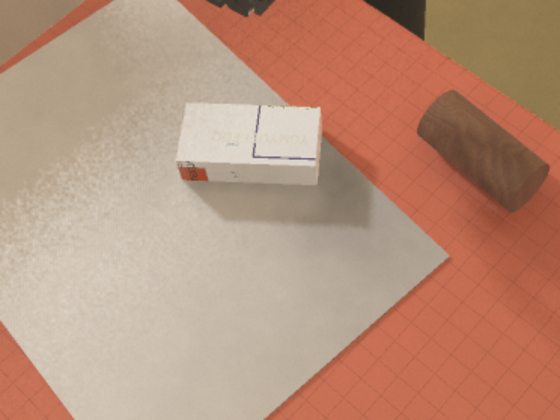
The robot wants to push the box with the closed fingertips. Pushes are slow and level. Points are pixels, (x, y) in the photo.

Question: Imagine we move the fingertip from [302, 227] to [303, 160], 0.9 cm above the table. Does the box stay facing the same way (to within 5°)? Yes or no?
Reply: No
